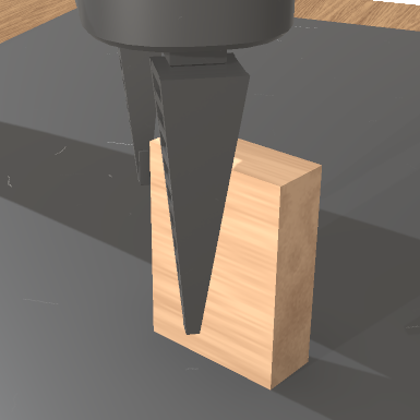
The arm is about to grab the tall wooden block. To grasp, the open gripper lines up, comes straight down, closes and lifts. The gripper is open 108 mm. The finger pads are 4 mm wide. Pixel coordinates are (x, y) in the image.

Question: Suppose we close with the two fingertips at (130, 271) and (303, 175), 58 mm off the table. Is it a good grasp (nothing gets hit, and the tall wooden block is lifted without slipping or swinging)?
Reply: Yes.
